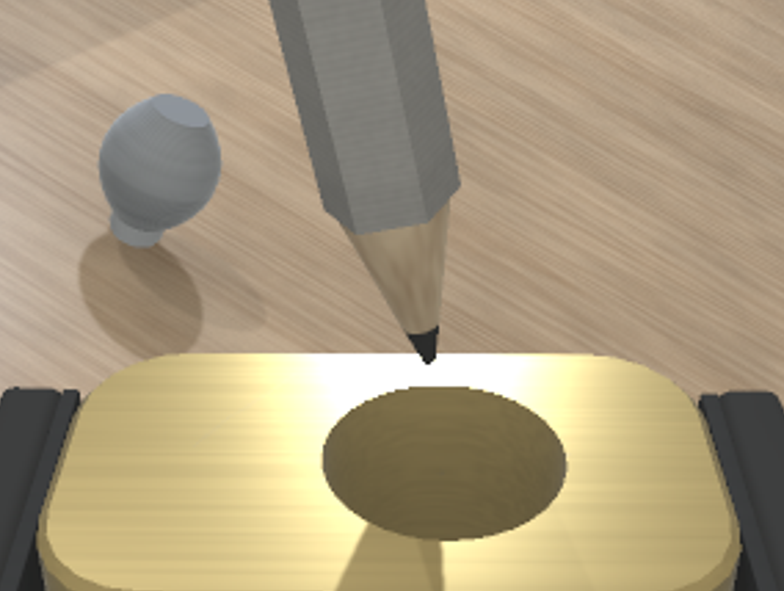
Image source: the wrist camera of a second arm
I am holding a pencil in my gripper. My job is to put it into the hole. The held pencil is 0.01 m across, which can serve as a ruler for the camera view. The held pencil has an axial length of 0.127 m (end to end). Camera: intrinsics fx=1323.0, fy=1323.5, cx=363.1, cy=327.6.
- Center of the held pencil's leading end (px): (429, 360)
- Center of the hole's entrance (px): (443, 456)
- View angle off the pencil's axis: 54°
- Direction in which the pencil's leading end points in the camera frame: [0.21, 0.80, 0.56]
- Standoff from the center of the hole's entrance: 2.2 mm
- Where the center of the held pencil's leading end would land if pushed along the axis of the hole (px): (428, 383)
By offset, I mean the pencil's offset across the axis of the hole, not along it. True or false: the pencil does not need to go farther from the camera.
True
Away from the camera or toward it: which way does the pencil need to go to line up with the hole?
toward
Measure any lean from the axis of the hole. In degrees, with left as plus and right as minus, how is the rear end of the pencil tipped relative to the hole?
+11°
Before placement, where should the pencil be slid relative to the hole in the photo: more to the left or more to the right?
It should be slid more to the right.
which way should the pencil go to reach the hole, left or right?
right
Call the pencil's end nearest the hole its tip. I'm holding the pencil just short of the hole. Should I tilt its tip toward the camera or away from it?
Toward the camera.
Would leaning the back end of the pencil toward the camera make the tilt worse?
Yes
